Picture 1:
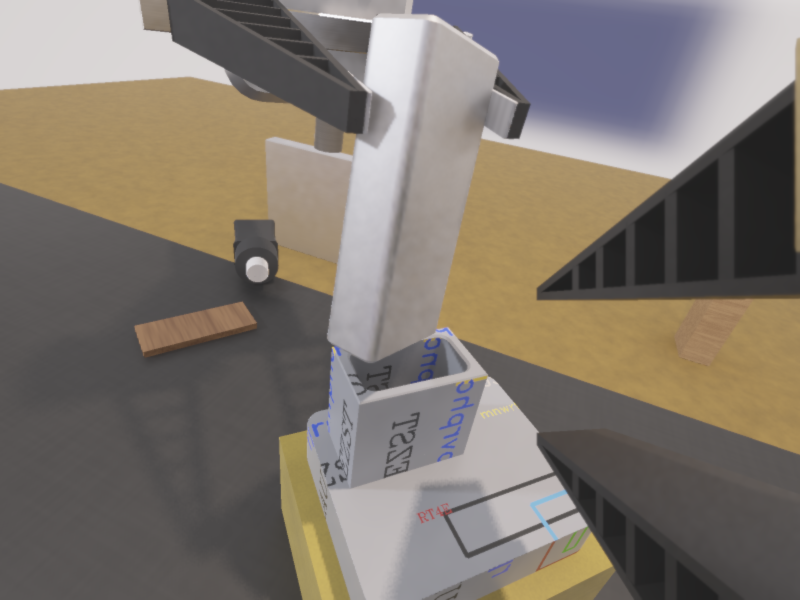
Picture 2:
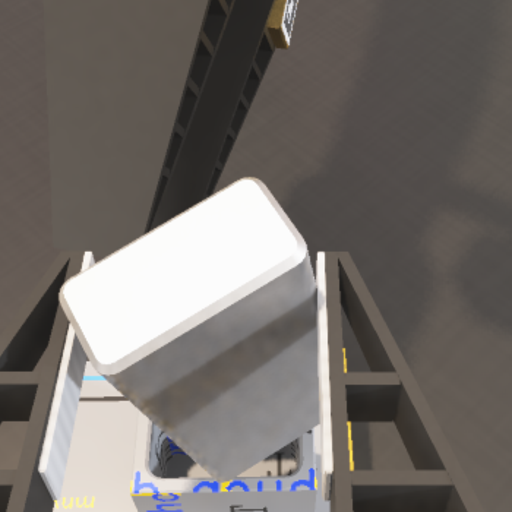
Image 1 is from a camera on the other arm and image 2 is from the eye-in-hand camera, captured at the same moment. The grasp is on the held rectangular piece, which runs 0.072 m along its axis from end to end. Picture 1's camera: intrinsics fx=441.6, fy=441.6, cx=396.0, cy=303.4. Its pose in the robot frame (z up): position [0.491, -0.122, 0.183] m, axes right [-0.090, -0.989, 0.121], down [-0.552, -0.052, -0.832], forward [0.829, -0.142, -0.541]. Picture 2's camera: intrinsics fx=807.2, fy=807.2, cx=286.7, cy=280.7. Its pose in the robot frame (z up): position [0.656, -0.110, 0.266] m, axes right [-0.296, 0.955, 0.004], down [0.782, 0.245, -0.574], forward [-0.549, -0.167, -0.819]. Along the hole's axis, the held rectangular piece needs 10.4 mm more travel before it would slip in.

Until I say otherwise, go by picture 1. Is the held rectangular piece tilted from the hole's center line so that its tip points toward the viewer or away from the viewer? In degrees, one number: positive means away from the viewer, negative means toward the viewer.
-13

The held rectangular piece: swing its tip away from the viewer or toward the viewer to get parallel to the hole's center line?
away

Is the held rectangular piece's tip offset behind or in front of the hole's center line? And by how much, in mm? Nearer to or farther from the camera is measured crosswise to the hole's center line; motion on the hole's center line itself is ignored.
in front, 5.0 mm

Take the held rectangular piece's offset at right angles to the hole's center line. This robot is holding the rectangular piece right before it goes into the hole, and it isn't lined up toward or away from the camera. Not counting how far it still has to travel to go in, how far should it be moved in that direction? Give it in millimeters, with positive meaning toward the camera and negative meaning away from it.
-5.0 mm

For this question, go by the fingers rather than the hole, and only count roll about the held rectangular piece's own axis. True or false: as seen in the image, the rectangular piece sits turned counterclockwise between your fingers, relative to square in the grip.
True

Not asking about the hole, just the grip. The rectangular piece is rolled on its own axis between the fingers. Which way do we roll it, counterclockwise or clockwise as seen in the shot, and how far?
Clockwise, 31°

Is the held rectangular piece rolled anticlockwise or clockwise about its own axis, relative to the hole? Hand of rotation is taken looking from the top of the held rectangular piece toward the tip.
anticlockwise

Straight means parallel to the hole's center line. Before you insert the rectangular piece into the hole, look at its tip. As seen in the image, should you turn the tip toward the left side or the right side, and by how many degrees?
The right side, 2 degrees

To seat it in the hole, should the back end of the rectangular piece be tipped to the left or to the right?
left

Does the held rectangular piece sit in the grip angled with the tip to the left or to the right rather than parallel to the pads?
left

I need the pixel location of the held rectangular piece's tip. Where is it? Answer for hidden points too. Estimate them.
(384, 337)

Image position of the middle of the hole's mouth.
(409, 360)

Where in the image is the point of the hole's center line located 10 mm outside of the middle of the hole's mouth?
(414, 332)

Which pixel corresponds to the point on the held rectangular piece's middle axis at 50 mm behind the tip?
(421, 145)

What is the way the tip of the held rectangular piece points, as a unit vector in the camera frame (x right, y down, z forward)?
[-0.18, 0.92, 0.35]

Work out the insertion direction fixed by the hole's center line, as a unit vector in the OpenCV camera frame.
[-0.12, 0.83, 0.54]

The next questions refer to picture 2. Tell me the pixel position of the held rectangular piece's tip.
(266, 415)

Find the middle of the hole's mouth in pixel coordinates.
(224, 438)

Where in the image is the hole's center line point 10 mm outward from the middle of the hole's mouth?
(221, 419)

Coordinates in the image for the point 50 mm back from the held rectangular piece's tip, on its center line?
(215, 329)

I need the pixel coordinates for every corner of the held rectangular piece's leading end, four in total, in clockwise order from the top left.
(191, 426), (309, 353), (343, 405), (221, 481)

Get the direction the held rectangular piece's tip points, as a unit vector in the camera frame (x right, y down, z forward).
[0.14, 0.42, 0.90]

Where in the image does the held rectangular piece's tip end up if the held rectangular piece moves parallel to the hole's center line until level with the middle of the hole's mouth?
(267, 436)

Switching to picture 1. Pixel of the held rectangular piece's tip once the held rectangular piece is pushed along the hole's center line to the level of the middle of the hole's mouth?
(380, 366)

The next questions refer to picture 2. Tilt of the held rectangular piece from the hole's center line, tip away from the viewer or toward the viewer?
away

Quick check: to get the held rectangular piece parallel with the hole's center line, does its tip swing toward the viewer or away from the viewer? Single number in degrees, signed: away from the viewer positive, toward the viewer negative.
-9

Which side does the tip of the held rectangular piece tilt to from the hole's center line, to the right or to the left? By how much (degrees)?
right, 9°
